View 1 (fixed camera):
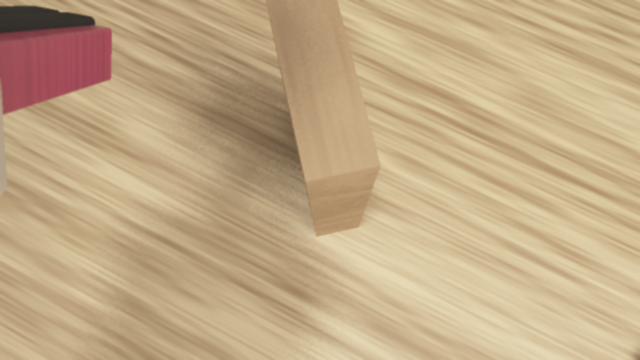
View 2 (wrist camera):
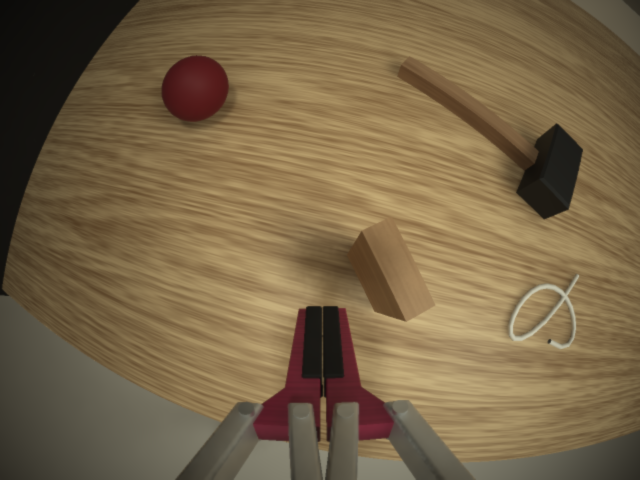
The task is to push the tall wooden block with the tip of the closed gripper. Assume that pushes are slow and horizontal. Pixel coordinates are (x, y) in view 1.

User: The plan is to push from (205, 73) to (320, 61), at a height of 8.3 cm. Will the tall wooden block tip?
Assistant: Yes
